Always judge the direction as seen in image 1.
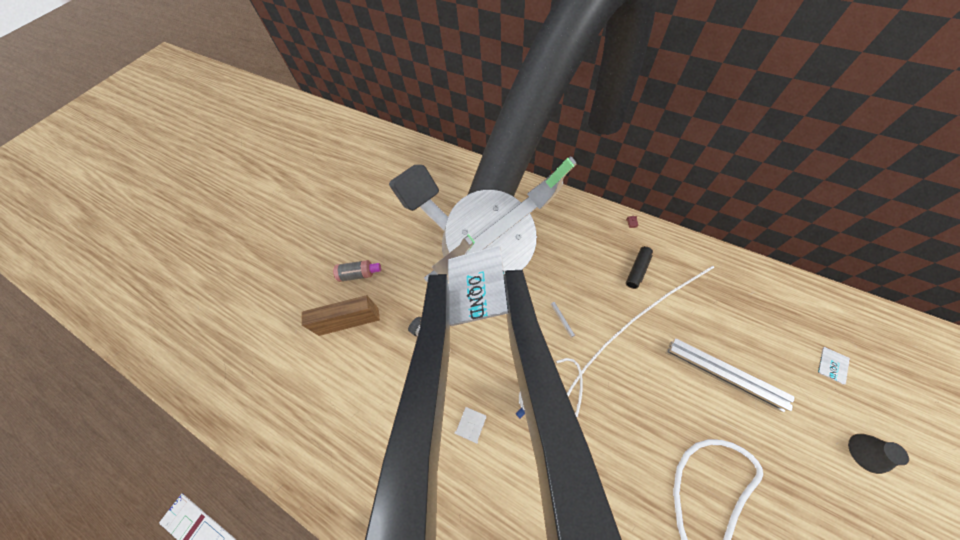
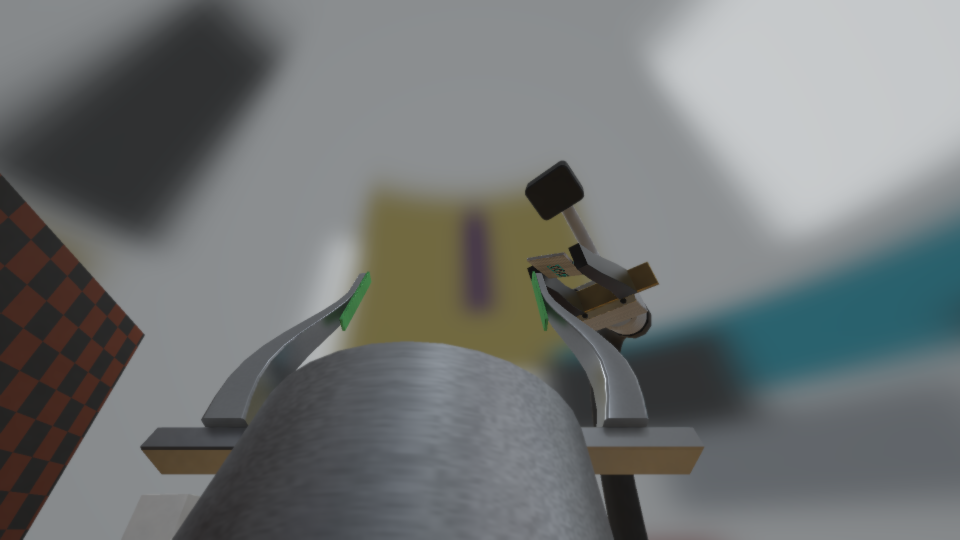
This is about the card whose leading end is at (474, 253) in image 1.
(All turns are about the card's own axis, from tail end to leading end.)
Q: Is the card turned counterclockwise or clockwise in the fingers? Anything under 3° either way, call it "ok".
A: Counterclockwise

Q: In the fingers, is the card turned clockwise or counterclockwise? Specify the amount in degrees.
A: Counterclockwise, 20°
